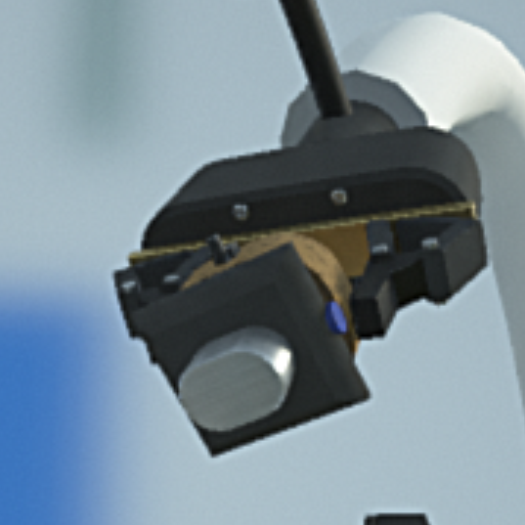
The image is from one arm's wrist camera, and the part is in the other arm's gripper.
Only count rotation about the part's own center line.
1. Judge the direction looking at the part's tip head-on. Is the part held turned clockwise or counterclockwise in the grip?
Counterclockwise

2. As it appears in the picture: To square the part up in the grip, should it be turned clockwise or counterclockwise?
Clockwise

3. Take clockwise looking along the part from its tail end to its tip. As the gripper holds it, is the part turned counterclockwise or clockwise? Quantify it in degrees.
Clockwise, 15°

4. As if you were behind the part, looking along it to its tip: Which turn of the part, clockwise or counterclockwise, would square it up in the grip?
Counterclockwise
